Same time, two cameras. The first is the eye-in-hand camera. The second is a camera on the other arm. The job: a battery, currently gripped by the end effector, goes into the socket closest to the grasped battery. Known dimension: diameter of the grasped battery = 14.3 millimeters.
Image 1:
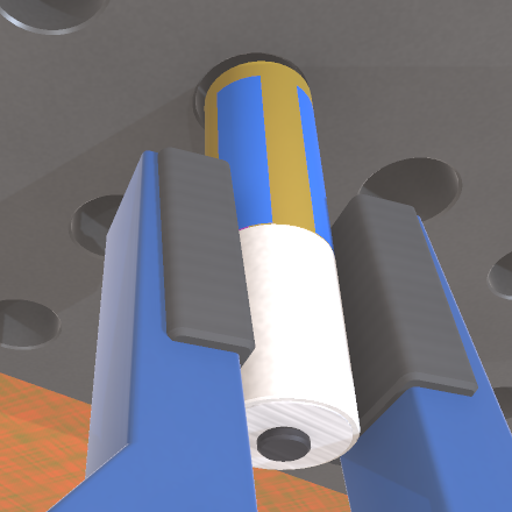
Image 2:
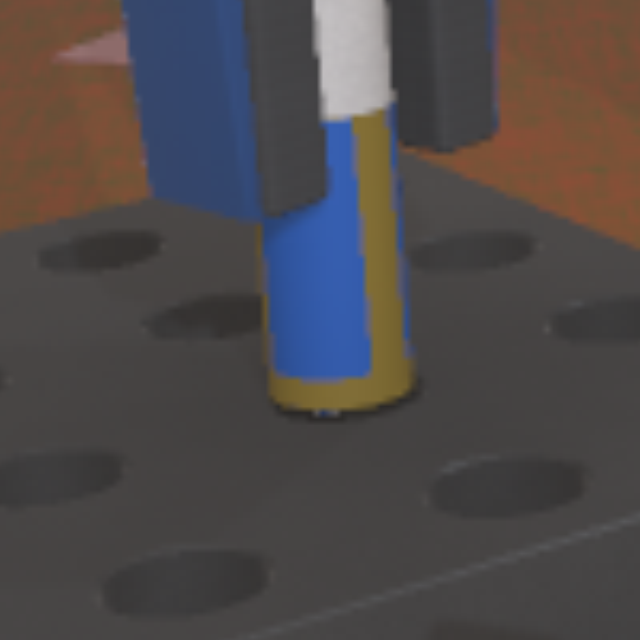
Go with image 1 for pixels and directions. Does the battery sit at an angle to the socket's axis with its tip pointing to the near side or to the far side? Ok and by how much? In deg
Far side, 1°

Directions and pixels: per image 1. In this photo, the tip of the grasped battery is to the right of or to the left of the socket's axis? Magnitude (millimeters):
Right, 0.9 mm

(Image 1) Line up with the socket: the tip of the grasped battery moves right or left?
Left

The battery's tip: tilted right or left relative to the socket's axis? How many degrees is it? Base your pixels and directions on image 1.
Right, 3°

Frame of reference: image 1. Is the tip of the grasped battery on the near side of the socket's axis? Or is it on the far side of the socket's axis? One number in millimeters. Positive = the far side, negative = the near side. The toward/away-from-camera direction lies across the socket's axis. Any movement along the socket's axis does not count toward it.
+0.2
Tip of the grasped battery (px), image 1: [257, 102]
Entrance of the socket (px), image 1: [250, 100]
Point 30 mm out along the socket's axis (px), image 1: [276, 271]
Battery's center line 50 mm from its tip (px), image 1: [283, 438]
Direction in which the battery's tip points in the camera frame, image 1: [0.05, -0.74, 0.67]
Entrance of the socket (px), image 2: [347, 392]
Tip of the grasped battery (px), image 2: [342, 391]
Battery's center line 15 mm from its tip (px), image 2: [330, 244]
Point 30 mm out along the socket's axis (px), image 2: [314, 100]
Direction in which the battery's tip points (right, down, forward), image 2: [0.06, 0.96, 0.27]
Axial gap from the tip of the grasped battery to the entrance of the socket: 0.5 mm
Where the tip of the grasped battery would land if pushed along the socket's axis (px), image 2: [342, 395]
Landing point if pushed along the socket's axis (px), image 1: [257, 100]
